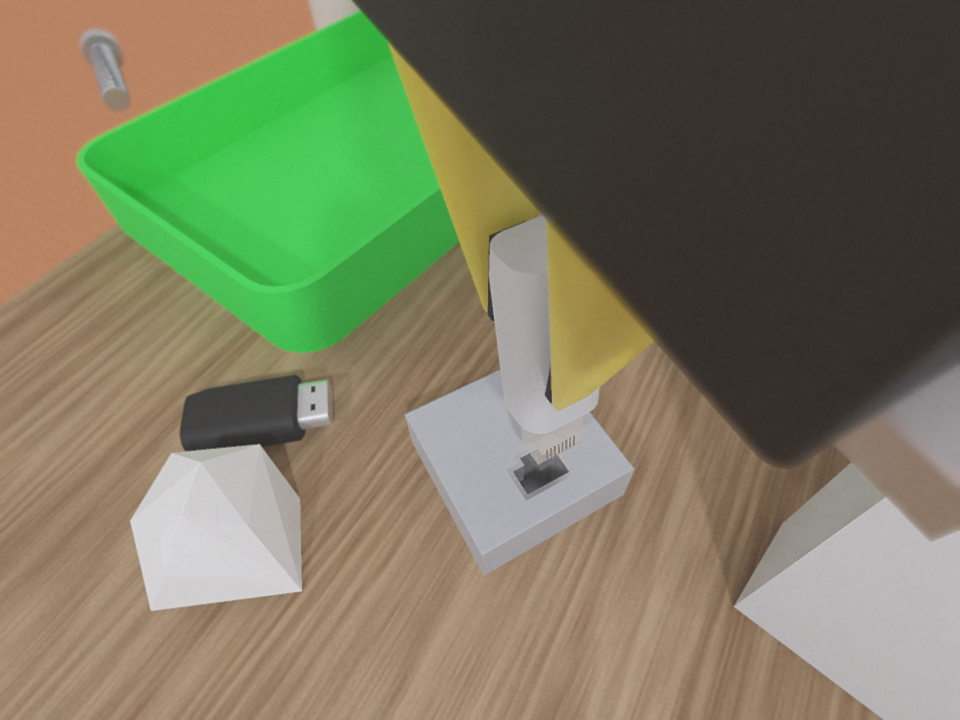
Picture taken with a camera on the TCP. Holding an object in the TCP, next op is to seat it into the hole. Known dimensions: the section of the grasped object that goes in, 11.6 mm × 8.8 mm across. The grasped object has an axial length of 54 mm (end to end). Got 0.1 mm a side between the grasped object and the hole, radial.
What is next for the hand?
Swing the object's tail end 6° right and 7° closer to the camera, pivoting on its bottom. Move the object 1.7 mm left and 1.5 mm closer to the camera. Then push it straight in.
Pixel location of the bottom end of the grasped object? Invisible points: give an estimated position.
[552, 443]
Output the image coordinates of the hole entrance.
[541, 471]
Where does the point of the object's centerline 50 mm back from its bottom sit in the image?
[546, 259]
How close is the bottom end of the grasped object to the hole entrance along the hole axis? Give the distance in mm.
12.3 mm
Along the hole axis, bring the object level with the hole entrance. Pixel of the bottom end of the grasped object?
[548, 467]
